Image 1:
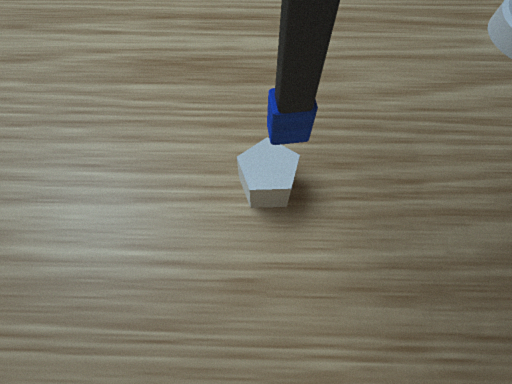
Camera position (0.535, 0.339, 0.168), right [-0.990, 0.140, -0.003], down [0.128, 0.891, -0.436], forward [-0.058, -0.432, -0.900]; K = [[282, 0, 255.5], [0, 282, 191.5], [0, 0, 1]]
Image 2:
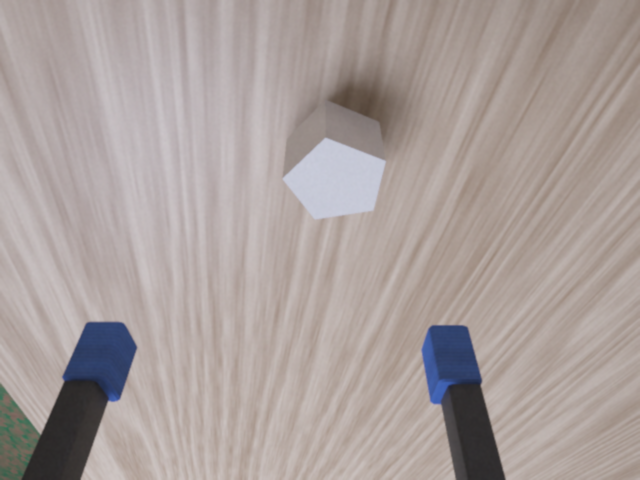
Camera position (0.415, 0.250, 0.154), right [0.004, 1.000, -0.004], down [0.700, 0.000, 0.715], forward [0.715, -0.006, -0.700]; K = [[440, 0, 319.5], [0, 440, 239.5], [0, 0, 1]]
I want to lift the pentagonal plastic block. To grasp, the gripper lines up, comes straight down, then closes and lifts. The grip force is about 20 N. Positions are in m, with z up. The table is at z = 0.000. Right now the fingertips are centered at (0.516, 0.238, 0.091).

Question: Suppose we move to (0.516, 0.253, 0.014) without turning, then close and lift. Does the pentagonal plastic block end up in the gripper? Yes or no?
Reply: Yes

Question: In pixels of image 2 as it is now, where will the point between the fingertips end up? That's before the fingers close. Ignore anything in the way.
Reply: (331, 165)

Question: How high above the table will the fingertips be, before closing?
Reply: 0.014 m

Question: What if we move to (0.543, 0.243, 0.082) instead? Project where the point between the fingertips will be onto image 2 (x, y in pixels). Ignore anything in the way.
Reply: (302, 357)

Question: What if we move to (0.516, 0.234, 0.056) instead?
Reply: (272, 241)
